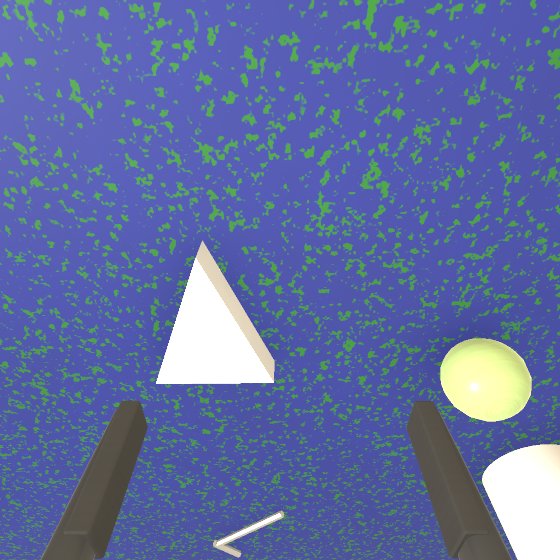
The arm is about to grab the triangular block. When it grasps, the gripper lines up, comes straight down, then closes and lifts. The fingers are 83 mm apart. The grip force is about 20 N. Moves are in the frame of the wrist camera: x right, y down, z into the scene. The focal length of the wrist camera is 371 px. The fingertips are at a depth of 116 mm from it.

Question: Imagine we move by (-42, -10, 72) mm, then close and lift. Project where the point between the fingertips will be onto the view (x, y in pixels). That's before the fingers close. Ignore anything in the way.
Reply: (194, 343)

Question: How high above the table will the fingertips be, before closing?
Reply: 10 mm

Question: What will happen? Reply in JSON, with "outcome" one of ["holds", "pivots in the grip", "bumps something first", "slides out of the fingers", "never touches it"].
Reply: {"outcome": "holds"}
